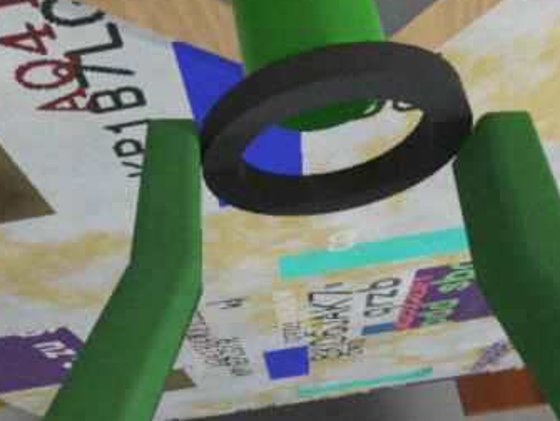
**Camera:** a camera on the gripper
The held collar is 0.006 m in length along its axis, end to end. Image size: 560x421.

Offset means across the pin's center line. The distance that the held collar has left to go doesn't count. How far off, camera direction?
1.3 mm too close to the camera.
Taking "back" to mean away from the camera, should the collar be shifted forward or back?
back
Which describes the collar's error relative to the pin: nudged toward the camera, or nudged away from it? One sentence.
It's nudged toward the camera.
